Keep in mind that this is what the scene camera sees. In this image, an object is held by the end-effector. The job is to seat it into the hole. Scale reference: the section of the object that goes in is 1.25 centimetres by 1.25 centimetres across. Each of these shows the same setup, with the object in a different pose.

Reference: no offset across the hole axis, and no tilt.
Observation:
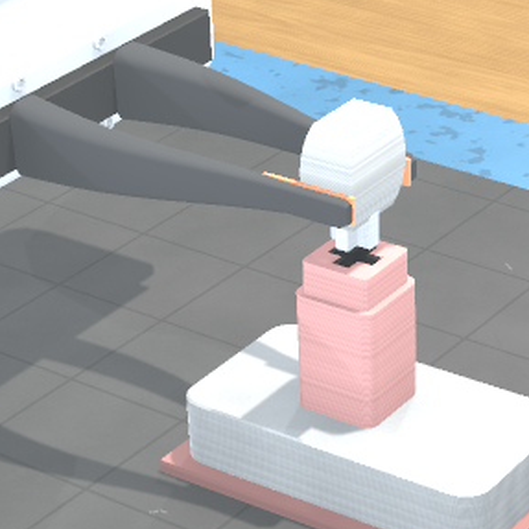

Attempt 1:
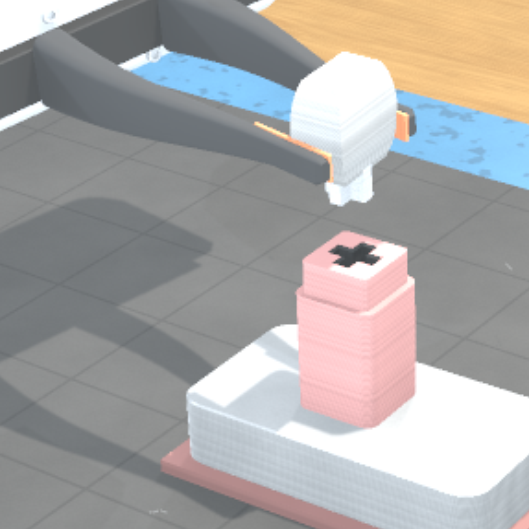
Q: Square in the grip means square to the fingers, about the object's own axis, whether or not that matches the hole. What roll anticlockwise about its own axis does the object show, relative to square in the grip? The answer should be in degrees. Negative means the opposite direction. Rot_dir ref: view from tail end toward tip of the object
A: 10
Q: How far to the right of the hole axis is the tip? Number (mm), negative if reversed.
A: -1
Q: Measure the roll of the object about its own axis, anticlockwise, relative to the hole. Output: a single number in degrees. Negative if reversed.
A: -1
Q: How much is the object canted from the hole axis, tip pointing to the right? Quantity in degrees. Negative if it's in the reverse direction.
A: 2
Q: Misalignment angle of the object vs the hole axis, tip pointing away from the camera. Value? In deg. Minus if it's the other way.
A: 3
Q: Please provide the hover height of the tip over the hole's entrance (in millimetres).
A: 15
